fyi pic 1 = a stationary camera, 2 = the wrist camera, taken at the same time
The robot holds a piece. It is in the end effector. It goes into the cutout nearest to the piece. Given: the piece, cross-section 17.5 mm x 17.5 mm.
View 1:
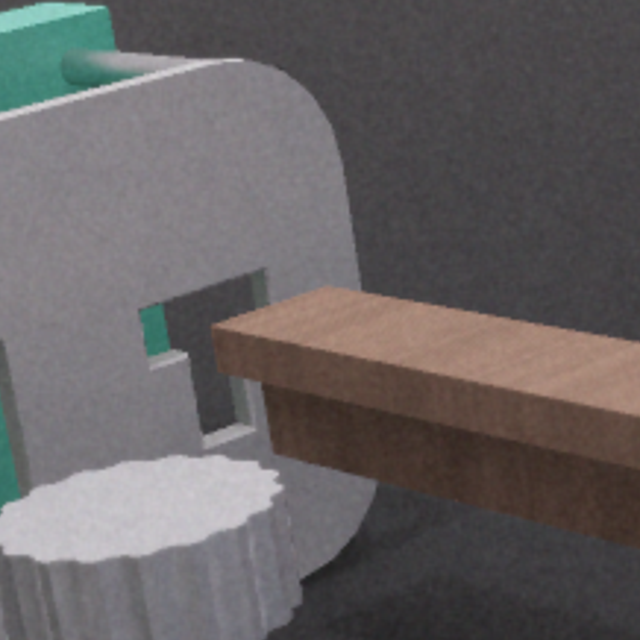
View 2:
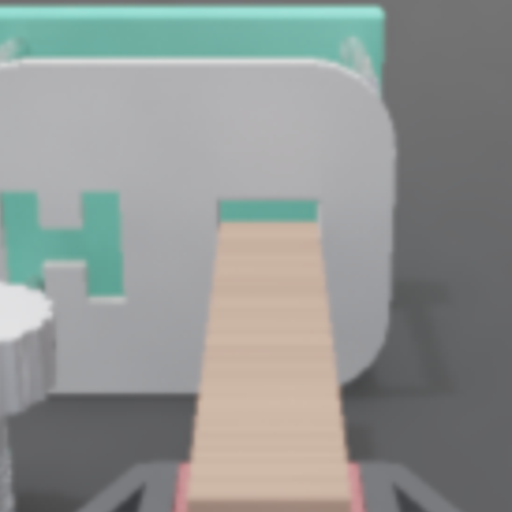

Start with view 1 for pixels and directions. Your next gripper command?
It's lined up and straight, so slide it straight in.
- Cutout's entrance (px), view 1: (217, 364)
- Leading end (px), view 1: (281, 376)
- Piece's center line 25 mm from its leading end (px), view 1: (417, 407)
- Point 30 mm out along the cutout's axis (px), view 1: (373, 399)
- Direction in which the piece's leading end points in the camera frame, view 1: [-0.69, -0.19, 0.69]
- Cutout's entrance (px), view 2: (269, 247)
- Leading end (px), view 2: (269, 268)
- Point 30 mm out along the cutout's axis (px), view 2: (269, 303)
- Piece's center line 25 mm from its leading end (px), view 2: (269, 319)
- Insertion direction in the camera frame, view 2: [0.00, -0.38, 0.93]
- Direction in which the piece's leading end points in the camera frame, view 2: [0.00, -0.38, 0.93]
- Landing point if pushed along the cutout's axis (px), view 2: (269, 246)
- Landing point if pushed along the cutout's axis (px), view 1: (217, 361)
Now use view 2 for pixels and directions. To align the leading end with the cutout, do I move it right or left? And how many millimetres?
0.0 mm
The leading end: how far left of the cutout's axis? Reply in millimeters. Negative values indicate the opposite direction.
0.0
